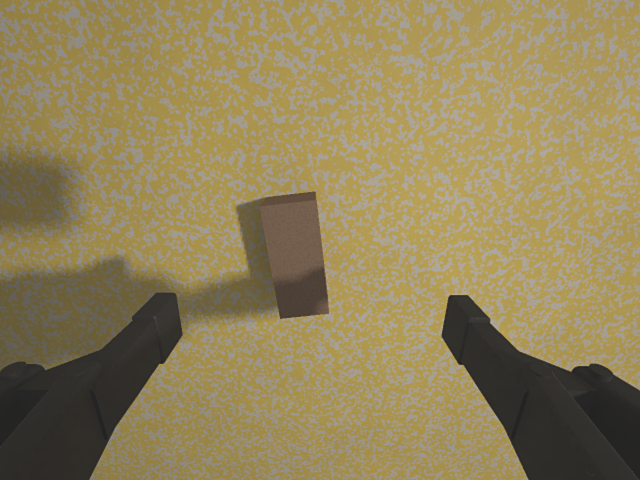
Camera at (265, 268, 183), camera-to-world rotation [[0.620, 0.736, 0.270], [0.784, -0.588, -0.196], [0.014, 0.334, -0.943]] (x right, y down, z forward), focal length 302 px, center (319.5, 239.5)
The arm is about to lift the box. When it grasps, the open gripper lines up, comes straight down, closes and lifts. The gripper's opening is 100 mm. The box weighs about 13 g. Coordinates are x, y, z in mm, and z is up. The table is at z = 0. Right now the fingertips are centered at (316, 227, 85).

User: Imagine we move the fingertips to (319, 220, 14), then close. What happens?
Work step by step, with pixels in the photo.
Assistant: Open fingertips: (225, 258) and (390, 260)
Their height above the table: 14 mm
Way in: clear.
The fingers overlap it by 11 mm from their tips.
Width at the pads: 30 mm
Once gripped, the pads press on it head-on.
Weight: about 13 g
Center of mass: (297, 255), 2 mm horizontally from the middle of where it's gripped
The pads can hold that.
Answer: It's held firmly, and lifts cleanly.
